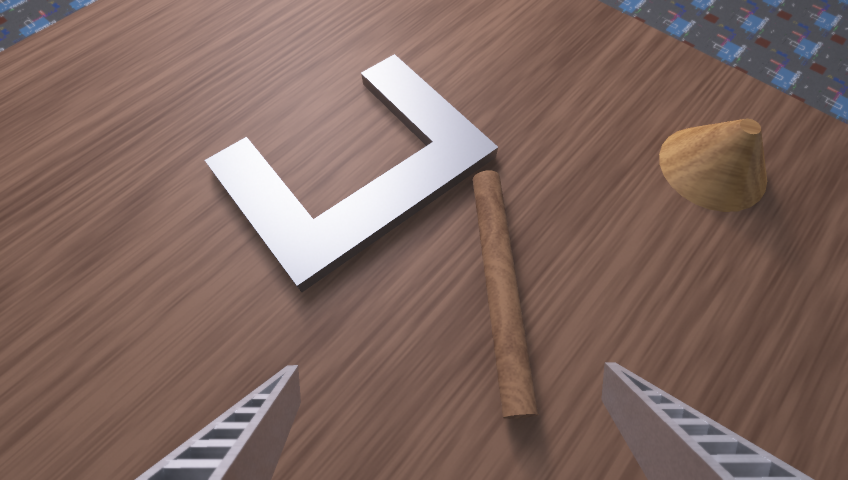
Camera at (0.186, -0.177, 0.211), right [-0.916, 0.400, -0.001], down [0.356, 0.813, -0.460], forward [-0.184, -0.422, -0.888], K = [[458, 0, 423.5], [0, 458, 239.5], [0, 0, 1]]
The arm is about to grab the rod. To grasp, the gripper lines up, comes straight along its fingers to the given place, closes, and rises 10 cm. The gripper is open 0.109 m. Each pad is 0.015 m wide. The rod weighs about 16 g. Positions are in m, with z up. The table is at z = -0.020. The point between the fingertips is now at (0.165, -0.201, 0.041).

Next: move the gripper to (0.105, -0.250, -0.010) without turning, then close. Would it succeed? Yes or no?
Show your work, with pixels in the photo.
Open fingertips: (405, 267) and (611, 265)
Their height above the table: 0.010 m
Way in: clear.
The fingers overlap it by 0.013 m from their tips.
Width at the pads: 0.015 m
Once gripped, the pads press on it head-on.
Weight: about 16 g
Center of mass: (501, 282)
The pads can hold that.
Answer: Yes

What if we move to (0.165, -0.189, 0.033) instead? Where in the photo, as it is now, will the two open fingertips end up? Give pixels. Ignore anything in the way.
(314, 418) and (613, 416)

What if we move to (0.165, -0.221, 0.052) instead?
(276, 324) and (580, 321)

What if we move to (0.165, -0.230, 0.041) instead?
(277, 311) and (559, 309)

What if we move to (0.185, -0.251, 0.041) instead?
(212, 285) and (486, 283)
